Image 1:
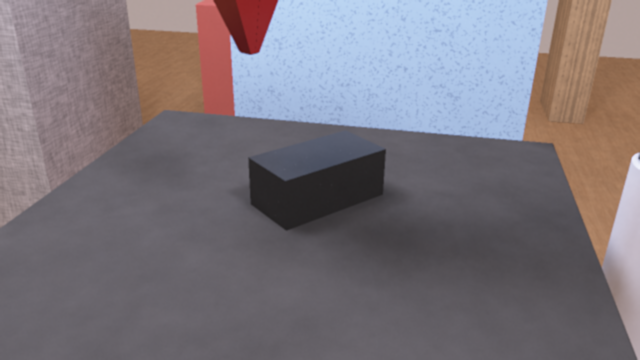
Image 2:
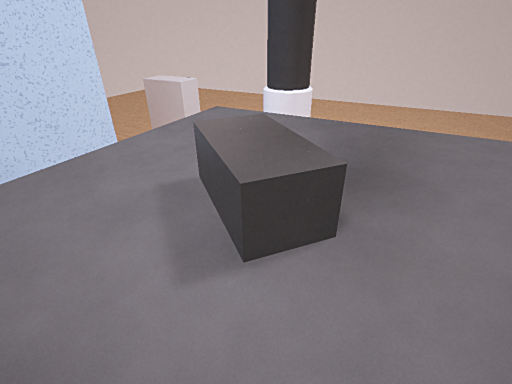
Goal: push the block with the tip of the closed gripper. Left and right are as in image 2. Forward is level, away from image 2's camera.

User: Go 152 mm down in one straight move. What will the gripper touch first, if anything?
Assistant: The block
